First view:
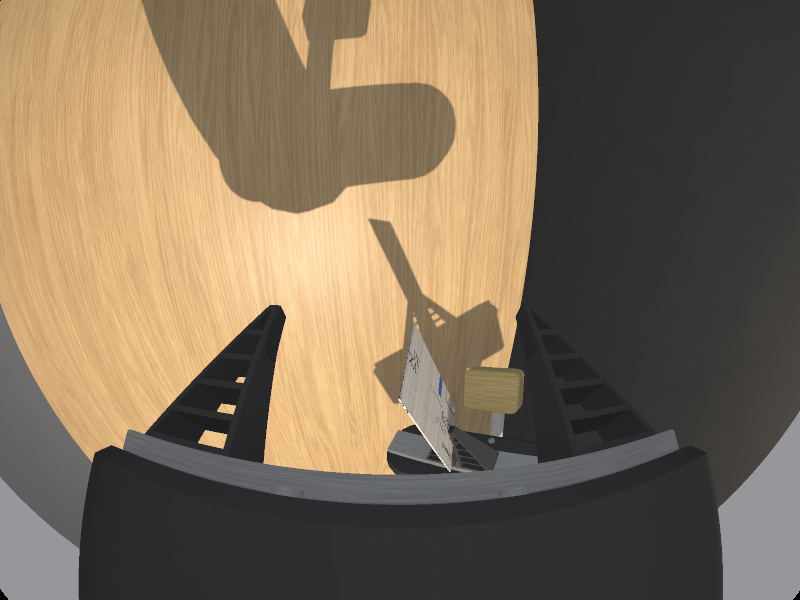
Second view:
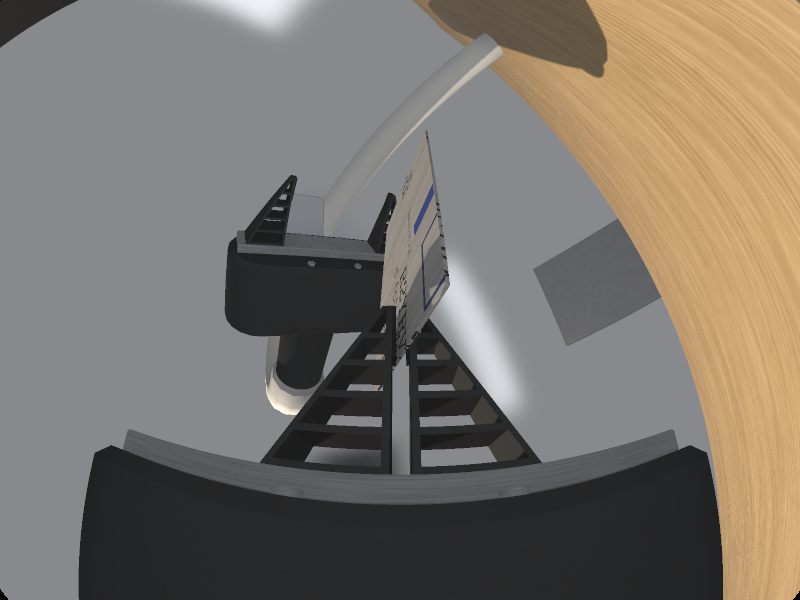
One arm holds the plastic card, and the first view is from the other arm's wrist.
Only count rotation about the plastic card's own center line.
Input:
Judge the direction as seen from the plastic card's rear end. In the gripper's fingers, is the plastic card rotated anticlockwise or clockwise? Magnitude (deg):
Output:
18 deg clockwise

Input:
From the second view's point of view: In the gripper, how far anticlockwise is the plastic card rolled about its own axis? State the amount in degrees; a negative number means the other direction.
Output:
-18
